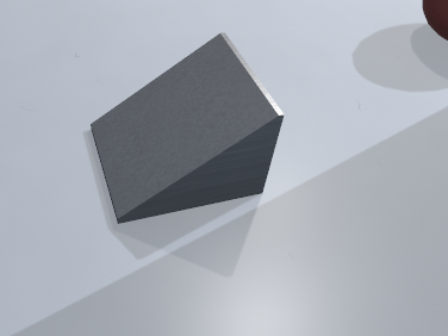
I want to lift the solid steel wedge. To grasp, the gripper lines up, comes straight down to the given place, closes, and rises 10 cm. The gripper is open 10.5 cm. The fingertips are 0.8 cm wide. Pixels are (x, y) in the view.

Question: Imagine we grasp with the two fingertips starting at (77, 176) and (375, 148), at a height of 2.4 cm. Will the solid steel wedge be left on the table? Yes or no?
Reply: Yes
